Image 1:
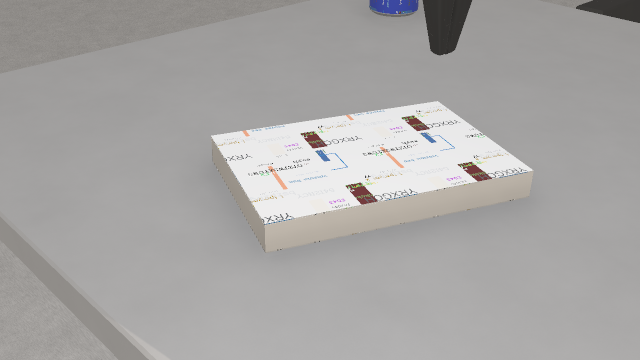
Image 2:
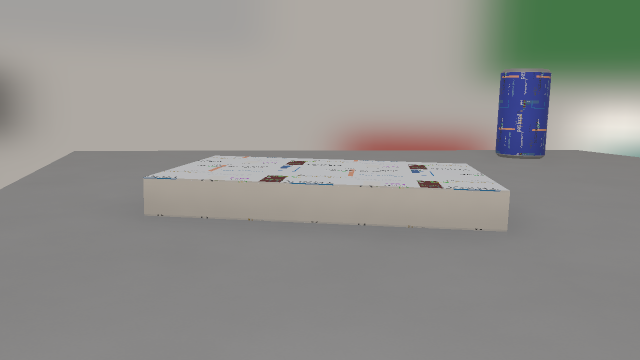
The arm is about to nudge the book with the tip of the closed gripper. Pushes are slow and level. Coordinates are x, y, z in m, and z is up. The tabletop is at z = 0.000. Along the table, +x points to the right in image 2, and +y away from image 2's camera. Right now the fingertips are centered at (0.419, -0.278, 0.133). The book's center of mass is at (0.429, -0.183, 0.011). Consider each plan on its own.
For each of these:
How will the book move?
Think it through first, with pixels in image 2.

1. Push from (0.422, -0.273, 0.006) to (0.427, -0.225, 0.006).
Center of mass: (330, 185)
Path: (320, 220) to (328, 203)
Looking along the push, its line passes 0.002 m right of the center of mass.
That leaves almost no lever to turn it.
Answer: It slides along with almost no turn.

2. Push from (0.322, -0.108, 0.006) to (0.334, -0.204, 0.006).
Center of mass: (330, 185)
Path: (199, 175) to (185, 194)
Looking along the push, its line passes 0.097 m right of the center of mass.
Pushing on the right turns it counterclockwise.
Answer: It slides, and turns counterclockwise by about 10° (seen from above).

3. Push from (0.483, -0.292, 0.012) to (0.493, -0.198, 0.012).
Center of mass: (330, 185)
Path: (444, 220) to (426, 190)
Looking along the push, its line passes 0.065 m right of the center of mass.
Pushing on the right turns it counterclockwise.
Answer: It slides, and turns counterclockwise by about 25° (seen from above).

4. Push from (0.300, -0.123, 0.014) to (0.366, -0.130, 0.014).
Center of mass: (330, 185)
Path: (168, 168) to (248, 171)
Looking along the push, its line passes 0.046 m left of the center of mass.
Pushing on the left turns it clockwise.
Answer: It slides, and turns clockwise by about 10° (seen from above).

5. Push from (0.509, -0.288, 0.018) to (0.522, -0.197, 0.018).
Center of mass: (330, 185)
Path: (495, 207) to (469, 182)
Looking along the push, its line passes 0.093 m right of the center of mass.
Pushing on the right turns it counterclockwise.
Answer: It slides, and turns counterclockwise by about 25° (seen from above).

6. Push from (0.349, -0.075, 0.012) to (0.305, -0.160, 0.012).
Center of mass: (330, 185)
Path: (238, 164) to (160, 176)
Looking along the push, its line passes 0.121 m right of the center of mass.
Pushing on the right turns it counterclockwise.
Answer: It slides, and turns counterclockwise by about 25° (seen from above).
